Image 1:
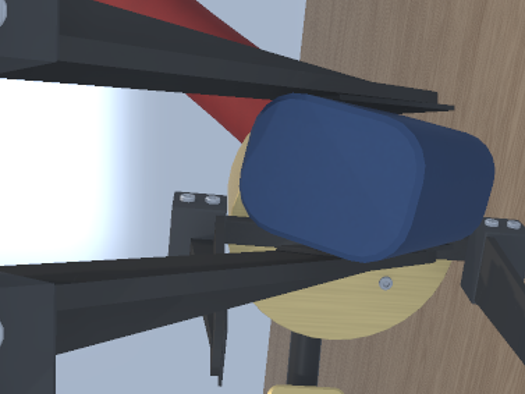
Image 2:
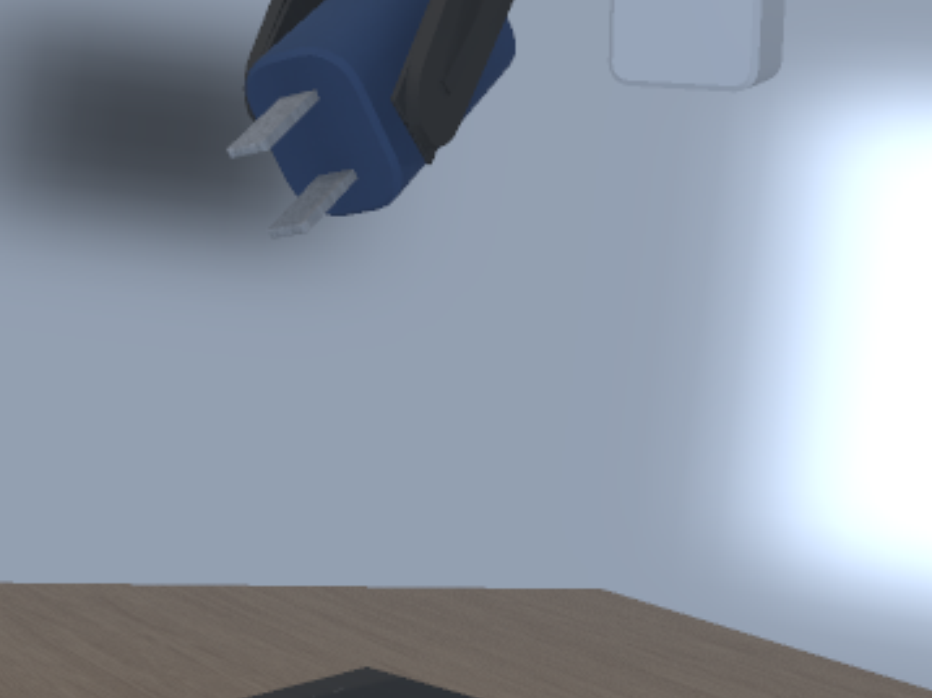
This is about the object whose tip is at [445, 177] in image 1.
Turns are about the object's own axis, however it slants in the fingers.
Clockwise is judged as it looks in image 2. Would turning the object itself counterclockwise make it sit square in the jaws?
no
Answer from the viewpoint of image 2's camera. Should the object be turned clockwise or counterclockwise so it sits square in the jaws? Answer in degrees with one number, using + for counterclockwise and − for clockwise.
-15
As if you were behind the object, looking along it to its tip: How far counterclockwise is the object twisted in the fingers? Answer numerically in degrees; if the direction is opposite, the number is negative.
-15
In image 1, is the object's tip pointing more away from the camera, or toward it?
away
